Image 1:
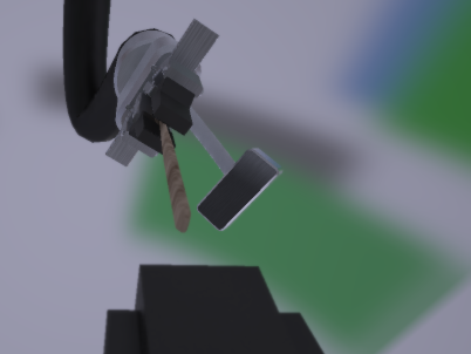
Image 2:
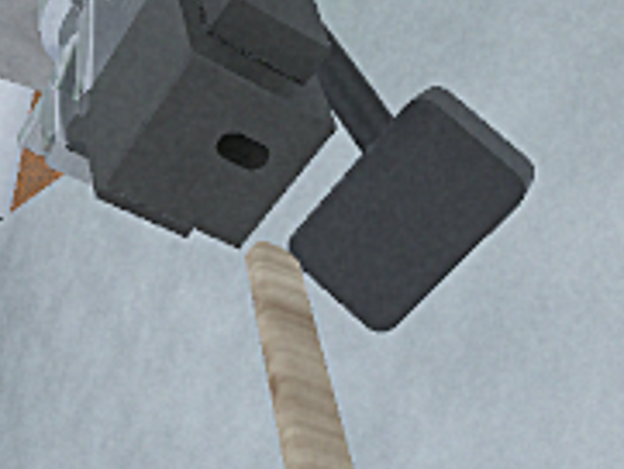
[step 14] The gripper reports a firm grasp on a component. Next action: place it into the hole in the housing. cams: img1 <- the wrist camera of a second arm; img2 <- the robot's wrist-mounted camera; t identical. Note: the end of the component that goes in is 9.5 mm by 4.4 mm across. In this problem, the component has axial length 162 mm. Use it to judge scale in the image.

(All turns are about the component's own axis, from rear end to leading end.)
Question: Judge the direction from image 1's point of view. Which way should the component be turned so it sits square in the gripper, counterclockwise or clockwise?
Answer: Clockwise
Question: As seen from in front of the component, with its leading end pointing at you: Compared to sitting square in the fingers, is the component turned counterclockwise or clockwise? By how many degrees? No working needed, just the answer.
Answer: 21° counterclockwise
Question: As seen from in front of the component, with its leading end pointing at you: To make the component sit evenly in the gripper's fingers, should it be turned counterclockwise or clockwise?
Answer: Clockwise
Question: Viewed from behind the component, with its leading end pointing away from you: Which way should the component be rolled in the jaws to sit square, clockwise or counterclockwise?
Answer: Counterclockwise
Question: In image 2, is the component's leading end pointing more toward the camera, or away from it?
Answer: Away
